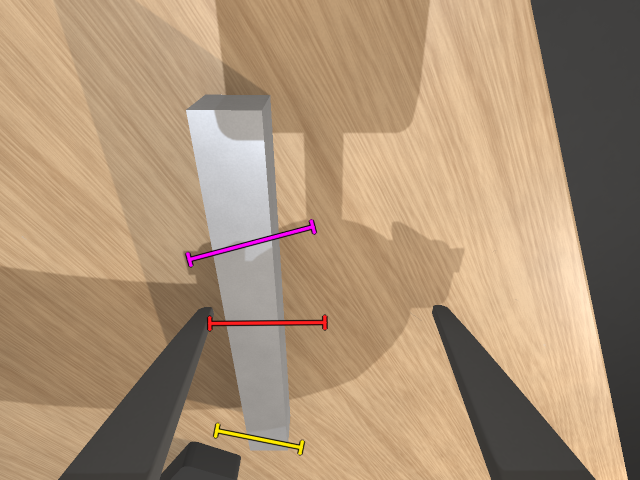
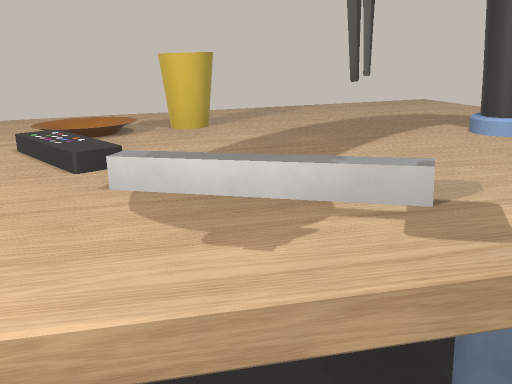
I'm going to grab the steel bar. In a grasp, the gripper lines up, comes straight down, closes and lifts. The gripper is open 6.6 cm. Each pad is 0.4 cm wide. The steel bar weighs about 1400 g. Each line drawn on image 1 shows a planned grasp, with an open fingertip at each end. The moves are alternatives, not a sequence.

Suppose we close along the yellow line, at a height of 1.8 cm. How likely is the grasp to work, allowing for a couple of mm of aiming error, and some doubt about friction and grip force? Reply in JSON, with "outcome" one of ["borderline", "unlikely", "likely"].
{"outcome": "unlikely"}

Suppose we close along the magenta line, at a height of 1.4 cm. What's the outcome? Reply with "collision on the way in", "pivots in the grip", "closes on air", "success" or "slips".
pivots in the grip
